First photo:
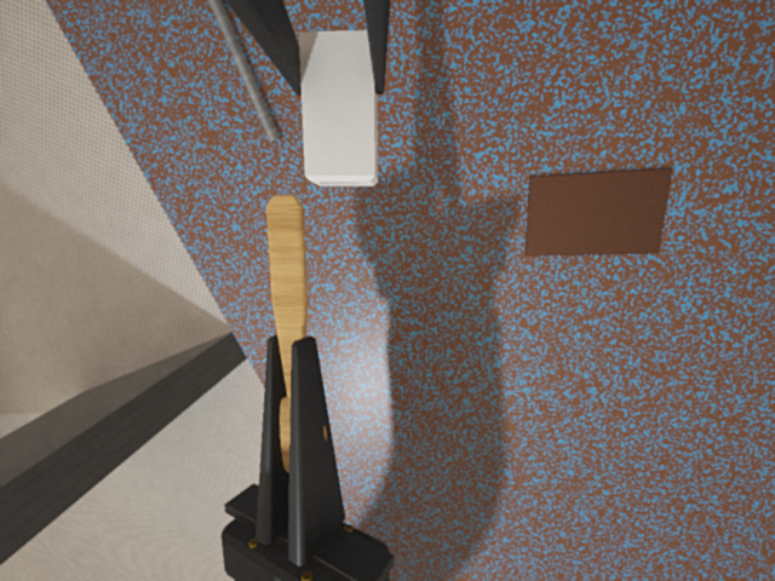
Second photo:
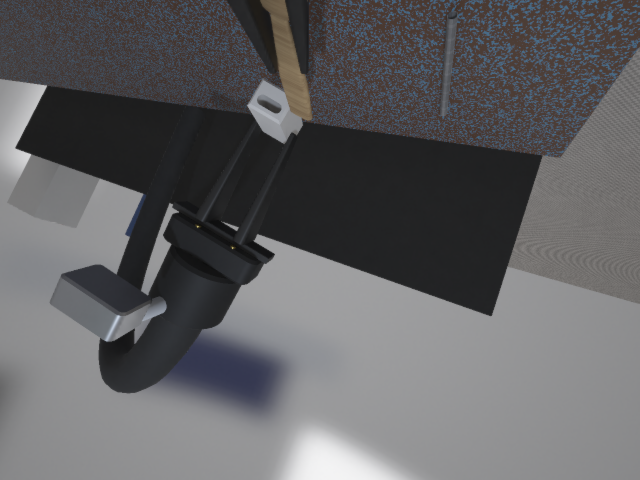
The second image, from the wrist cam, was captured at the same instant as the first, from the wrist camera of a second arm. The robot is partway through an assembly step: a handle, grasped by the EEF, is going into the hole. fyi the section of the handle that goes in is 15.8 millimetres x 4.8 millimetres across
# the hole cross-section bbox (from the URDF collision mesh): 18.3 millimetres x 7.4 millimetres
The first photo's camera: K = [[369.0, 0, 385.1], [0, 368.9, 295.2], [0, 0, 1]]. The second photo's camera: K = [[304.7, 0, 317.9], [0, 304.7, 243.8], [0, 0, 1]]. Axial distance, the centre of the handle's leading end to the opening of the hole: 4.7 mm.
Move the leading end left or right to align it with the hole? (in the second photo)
left
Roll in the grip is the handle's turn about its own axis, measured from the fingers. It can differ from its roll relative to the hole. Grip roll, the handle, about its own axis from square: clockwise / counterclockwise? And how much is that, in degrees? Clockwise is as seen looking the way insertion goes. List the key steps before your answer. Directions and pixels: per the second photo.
Across its leading end, its midline runs from (295, 112) to (308, 118)
Square in the fingers, that would run from (294, 115) to (309, 115)
So it's rolled about 25° clockwise
So: clockwise, 25°
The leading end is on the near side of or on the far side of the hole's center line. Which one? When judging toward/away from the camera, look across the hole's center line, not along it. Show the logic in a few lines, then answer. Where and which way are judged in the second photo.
The second photo: leading end at (301, 115), hole at (269, 104)
The first photo: leading end at (284, 195), hole at (342, 182)
Let g be the gap along the axis, d the offset away from the second photo's camera, and s the offset to the right in the second photo
s ≈ 18.0 mm
In the second photo it looks -14.4 mm out along the axis: 0.45 g + 0.89 d - 0.08 s = -14.4
In the first photo it looks 5.4 mm out along the axis: 0.99 g + 0.06 d + 0.09 s = 5.4
Solving: g = 4.8 mm, d = -17.0 mm
So: near side
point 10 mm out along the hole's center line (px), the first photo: (343, 208)
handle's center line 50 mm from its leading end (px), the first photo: (290, 313)
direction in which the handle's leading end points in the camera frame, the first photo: [0.00, -0.98, -0.19]
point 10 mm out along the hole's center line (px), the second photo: (266, 96)
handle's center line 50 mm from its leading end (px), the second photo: (292, 73)
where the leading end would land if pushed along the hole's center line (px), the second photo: (302, 118)
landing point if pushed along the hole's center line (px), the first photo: (283, 184)
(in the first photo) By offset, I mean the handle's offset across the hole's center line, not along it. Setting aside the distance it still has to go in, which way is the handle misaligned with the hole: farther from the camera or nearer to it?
Farther
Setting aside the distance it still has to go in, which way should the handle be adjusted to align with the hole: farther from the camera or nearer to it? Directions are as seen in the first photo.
Nearer
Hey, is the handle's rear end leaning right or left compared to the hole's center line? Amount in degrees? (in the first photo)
0°
